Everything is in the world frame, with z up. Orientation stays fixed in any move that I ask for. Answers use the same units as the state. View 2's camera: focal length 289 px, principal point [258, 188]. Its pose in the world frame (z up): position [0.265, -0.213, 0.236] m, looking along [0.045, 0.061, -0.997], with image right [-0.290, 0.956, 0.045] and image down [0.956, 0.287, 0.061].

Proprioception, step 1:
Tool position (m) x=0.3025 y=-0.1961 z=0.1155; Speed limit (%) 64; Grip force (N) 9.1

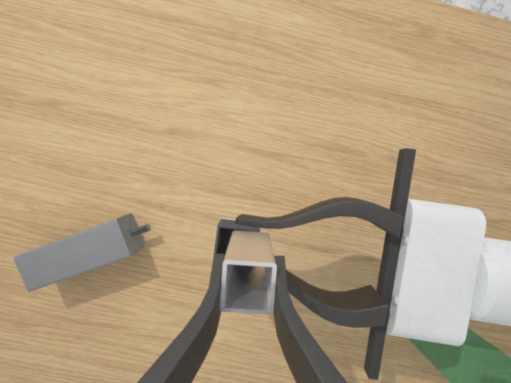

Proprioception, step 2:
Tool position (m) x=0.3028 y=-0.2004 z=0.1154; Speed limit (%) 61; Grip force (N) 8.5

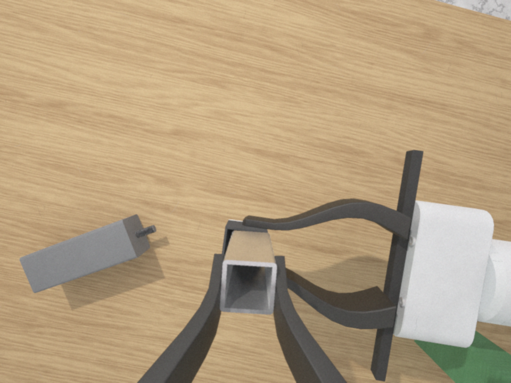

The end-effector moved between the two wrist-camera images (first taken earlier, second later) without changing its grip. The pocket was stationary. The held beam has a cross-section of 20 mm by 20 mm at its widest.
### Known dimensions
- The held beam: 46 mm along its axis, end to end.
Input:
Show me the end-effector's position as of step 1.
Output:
x=0.3025 y=-0.1961 z=0.1155
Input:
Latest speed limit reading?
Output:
61%
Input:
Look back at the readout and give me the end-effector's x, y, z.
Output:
x=0.3028 y=-0.2004 z=0.1154
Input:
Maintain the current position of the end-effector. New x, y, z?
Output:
x=0.3028 y=-0.2004 z=0.1154
